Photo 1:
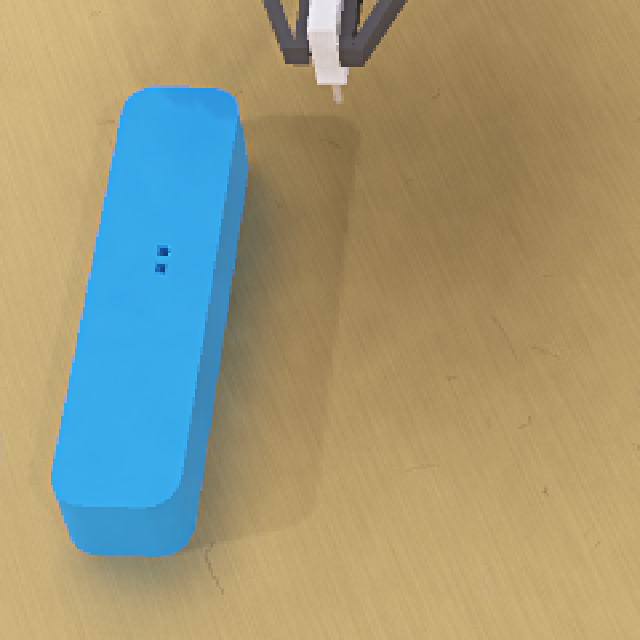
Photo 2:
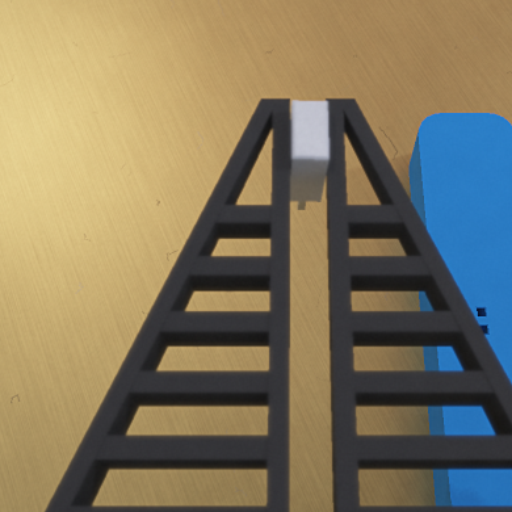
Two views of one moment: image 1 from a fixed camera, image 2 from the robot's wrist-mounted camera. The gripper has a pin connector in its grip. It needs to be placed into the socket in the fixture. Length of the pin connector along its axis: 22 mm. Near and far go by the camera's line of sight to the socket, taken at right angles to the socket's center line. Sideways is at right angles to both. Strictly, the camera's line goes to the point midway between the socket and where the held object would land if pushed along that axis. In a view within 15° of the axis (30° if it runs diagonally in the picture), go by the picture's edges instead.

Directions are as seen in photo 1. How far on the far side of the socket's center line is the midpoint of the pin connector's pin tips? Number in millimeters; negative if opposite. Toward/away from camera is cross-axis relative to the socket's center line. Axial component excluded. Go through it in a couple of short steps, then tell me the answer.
Photo 1: tip at (340, 91), socket at (162, 259)
Photo 2: tip at (301, 195), socket at (482, 320)
Let g be the gap along the axis, d the offset away from photo 1's camera, and s the offset to the right in photo 1
s ≈ 34.6 mm
In photo 1 it looks 17.9 mm out along the axis: 0.53 g + 0.84 d - 0.06 s = 17.9
In photo 2 it looks -1.2 mm out along the axis: 0.33 g - 0.53 d - 0.78 s = -1.2
Solving: g = 57.8 mm, d = -12.7 mm
So: -12.7

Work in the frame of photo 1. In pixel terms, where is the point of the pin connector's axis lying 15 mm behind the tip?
(329, 35)

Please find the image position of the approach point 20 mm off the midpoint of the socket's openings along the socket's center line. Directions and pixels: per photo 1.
(147, 199)

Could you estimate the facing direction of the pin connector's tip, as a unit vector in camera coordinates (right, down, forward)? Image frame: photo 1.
[0.04, 0.70, 0.72]

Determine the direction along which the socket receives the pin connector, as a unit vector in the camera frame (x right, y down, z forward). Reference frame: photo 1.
[0.00, 0.68, 0.73]

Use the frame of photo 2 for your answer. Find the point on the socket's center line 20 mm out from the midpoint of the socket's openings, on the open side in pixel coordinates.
(503, 290)

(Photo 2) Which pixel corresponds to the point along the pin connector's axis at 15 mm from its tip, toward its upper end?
(307, 151)

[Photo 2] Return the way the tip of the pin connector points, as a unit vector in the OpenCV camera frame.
[-0.04, 0.53, 0.85]

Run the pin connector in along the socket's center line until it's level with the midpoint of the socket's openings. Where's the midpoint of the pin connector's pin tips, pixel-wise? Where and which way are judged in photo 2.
(298, 308)

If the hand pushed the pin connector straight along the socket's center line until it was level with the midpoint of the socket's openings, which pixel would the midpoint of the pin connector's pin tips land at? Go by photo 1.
(365, 277)
